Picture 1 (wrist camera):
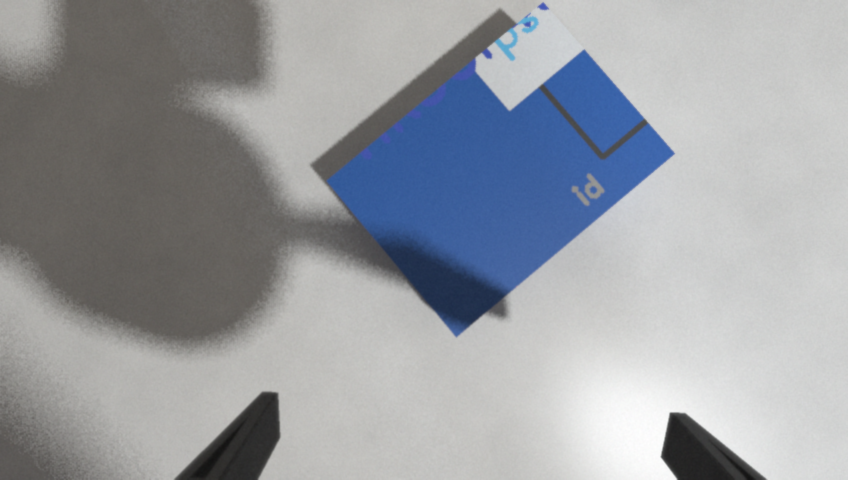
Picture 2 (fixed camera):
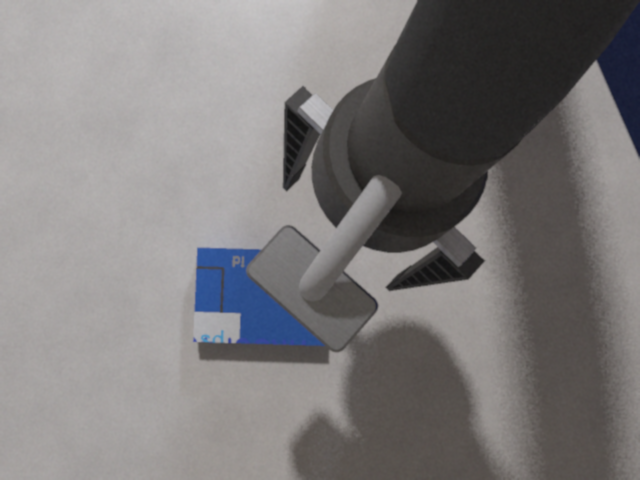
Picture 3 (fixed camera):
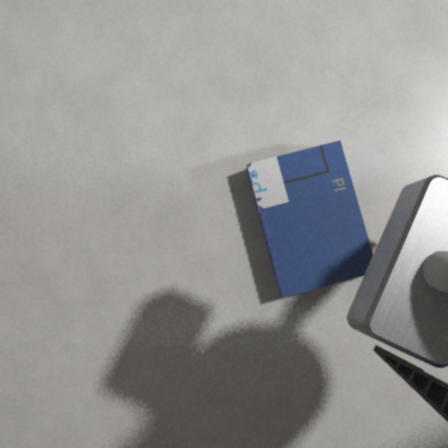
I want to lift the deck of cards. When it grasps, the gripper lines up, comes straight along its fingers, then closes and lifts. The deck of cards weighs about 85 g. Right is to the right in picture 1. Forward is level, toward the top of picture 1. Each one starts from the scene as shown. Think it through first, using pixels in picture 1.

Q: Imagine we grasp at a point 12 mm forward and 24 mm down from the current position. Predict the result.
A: Open fingertips: (312, 338) and (613, 353)
Their height above the table: 26 mm
Way in: clear.
Between the pads: nothing. They close 8 mm short of it.
Answer: The fingers miss it, and close on air.

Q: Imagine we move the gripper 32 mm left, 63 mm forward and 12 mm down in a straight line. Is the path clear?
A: Path of the gripper's tip: (471, 424) to (346, 165)
Height above the table: 50 mm to 38 mm
Nothing is in the way.
Answer: Yes

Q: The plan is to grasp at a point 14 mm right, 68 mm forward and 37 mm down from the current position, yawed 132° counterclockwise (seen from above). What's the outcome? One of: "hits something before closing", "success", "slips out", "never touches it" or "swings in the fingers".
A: Open fingertips: (413, 65) and (585, 268)
Their height above the table: 13 mm
Way in: clear.
The fingers overlap it by 7 mm from their tips.
Width at the pads: 63 mm
Once gripped, the pads press on it head-on.
Weight: about 85 g
Center of mass: (495, 173)
The pads can hold that.
Answer: success

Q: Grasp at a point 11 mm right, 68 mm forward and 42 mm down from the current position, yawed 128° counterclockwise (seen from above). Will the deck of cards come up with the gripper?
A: Open fingertips: (413, 67) and (563, 274)
Their height above the table: 9 mm
Way in: clear.
The fingers overlap it by 12 mm from their tips.
Width at the pads: 64 mm
Once gripped, the pads press on it head-on.
Weight: about 85 g
Center of mass: (495, 173)
The pads can hold that.
Answer: Yes

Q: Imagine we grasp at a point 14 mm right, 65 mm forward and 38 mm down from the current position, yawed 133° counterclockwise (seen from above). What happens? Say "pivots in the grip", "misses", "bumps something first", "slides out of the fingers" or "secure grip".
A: Open fingertips: (415, 76) and (587, 278)
Their height above the table: 13 mm
Way in: clear.
The fingers overlap it by 7 mm from their tips.
Width at the pads: 64 mm
Once gripped, the pads press on it head-on.
Weight: about 85 g
Center of mass: (495, 173)
The pads can hold that.
Answer: secure grip

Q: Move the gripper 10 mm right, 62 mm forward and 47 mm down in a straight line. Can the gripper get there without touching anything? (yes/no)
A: Path of the gripper's tip: (471, 424) to (482, 190)
Height above the table: 50 mm to 3 mm
After 60 mm, a finger hits the deck of cards at (346, 203).
Answer: no
